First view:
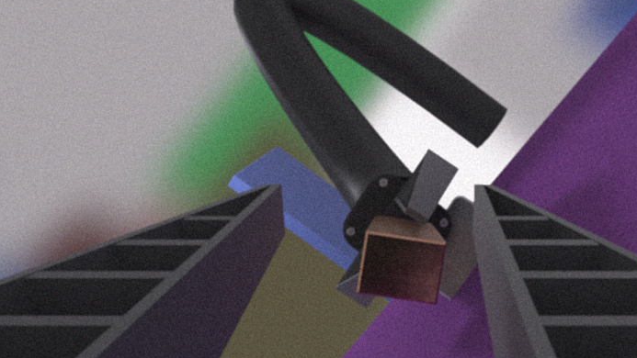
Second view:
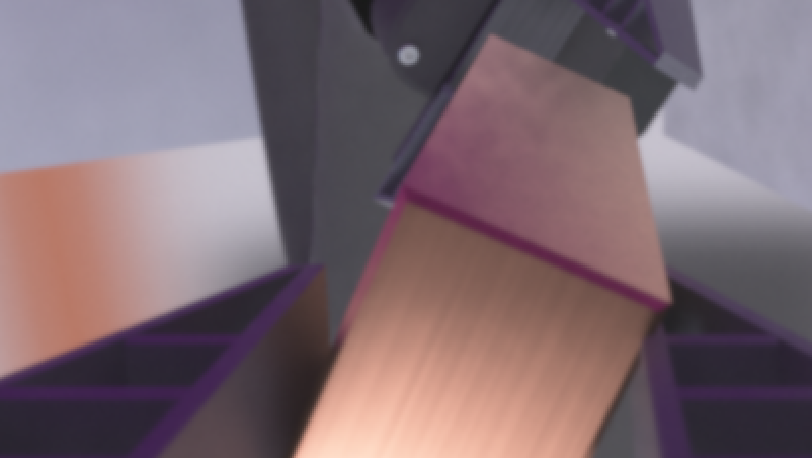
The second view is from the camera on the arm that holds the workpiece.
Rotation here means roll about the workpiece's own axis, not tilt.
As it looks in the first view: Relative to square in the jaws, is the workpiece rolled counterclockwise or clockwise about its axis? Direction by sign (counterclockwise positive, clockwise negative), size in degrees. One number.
25

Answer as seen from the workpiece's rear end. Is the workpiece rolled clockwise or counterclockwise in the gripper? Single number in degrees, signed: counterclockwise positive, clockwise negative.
-25
